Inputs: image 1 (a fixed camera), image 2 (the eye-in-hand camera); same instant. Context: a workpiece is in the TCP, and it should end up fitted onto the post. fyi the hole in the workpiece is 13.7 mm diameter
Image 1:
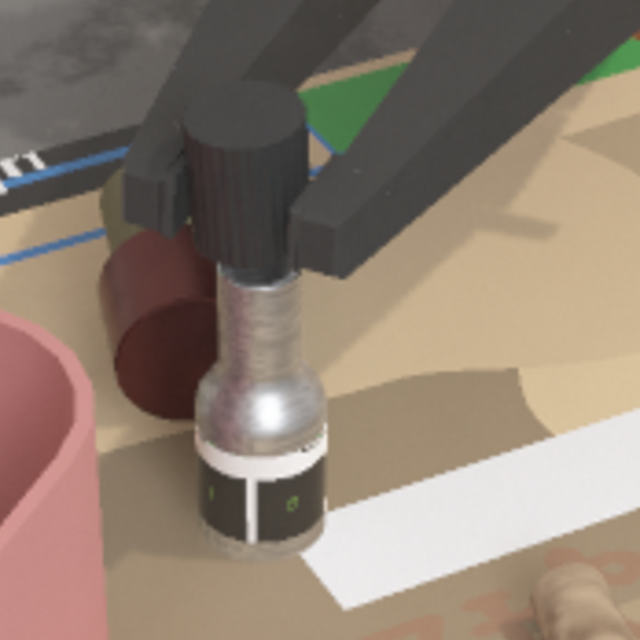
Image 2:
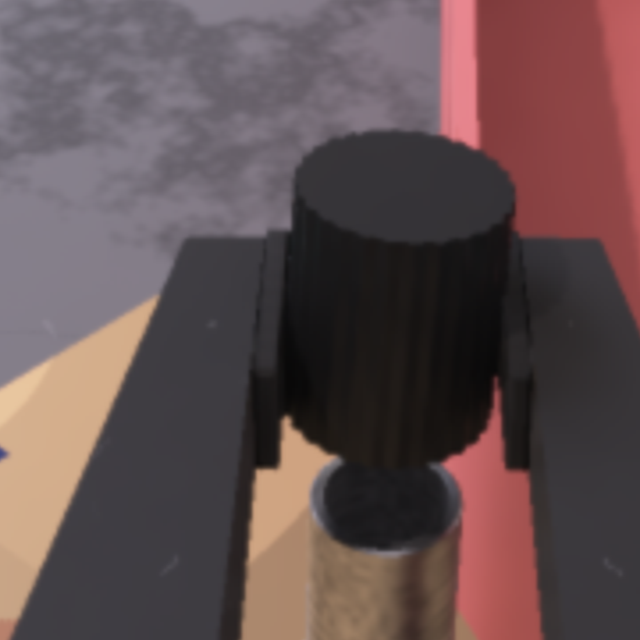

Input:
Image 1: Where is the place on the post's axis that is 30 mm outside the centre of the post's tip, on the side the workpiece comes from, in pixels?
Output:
(258, 84)

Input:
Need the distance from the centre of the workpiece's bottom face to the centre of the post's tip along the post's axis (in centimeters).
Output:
0.73 cm

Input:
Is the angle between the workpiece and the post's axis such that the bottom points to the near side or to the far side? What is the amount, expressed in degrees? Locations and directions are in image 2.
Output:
Near side, 3°

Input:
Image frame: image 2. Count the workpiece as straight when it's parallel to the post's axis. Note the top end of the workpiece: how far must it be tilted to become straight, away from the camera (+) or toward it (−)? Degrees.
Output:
-3°

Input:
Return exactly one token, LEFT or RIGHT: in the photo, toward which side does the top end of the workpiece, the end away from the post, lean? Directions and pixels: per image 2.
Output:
RIGHT

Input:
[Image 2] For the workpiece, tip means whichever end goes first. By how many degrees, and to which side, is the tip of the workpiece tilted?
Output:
2° to the left

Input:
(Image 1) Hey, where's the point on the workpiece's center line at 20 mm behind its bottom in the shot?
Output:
(244, 115)

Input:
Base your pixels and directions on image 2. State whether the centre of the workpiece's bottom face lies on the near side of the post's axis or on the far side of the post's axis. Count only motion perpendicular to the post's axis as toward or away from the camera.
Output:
Far side

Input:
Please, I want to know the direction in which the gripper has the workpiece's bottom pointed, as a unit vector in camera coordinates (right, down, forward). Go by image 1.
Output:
[0.06, 0.71, 0.70]

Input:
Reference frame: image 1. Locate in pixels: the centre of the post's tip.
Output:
(260, 263)

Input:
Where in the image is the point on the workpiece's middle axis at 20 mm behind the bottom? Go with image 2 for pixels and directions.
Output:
(405, 186)

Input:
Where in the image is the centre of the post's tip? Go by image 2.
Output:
(386, 496)

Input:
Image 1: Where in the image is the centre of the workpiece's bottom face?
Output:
(253, 233)

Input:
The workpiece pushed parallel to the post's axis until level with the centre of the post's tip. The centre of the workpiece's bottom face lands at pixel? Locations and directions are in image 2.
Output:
(383, 469)

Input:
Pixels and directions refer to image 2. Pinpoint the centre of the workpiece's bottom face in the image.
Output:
(386, 399)

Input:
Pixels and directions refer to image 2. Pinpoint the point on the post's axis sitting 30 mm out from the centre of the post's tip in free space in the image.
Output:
(400, 184)

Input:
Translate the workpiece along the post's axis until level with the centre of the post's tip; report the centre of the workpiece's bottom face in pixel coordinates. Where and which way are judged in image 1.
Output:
(253, 275)

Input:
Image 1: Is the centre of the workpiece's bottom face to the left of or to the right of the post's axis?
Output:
Left
